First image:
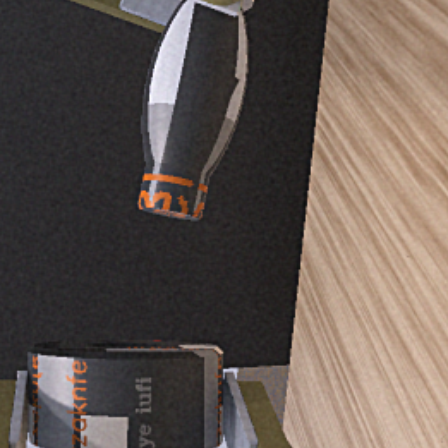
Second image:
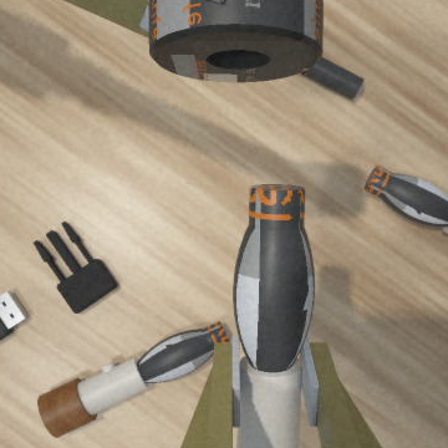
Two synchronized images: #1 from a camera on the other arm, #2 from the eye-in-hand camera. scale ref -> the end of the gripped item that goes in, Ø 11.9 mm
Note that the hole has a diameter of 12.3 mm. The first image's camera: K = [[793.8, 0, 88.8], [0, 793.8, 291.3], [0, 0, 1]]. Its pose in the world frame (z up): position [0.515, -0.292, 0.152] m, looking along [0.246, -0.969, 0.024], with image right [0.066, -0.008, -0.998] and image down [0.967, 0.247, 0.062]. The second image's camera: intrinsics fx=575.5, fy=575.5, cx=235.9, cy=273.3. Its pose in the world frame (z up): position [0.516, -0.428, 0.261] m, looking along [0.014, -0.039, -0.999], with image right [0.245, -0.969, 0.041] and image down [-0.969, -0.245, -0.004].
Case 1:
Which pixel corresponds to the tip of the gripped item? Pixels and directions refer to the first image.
[168, 213]

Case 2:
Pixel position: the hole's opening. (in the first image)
[122, 345]

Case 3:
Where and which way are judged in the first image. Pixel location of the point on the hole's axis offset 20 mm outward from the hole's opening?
[123, 229]

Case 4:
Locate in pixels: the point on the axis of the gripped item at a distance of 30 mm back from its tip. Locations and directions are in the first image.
[202, 53]

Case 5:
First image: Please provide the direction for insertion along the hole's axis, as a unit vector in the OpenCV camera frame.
[0.00, 1.00, 0.00]

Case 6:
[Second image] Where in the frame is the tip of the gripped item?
[277, 187]

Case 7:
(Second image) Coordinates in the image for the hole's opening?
[238, 60]

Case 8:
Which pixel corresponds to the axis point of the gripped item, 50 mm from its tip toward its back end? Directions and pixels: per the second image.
[269, 401]

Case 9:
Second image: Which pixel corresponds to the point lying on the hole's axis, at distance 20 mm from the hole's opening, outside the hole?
[237, 164]

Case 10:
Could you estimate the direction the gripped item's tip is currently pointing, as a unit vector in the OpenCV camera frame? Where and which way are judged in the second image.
[0.02, -0.97, -0.26]

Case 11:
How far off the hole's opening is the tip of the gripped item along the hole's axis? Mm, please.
24 mm

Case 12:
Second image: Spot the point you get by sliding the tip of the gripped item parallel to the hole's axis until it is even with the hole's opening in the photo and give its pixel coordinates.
[278, 73]

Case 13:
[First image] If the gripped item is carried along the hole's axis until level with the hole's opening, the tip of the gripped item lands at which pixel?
[168, 342]

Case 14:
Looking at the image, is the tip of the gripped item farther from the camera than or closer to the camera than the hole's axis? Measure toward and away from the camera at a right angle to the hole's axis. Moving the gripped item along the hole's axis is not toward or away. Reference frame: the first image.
Farther

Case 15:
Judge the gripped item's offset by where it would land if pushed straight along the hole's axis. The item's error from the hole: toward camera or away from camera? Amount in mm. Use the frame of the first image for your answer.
Away from camera, 9 mm.

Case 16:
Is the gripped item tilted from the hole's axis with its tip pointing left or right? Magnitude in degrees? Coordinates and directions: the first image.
Left, 11.5°

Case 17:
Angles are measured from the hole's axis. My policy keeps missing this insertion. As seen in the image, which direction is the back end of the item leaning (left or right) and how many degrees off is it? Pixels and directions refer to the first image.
Right, 11.5 degrees
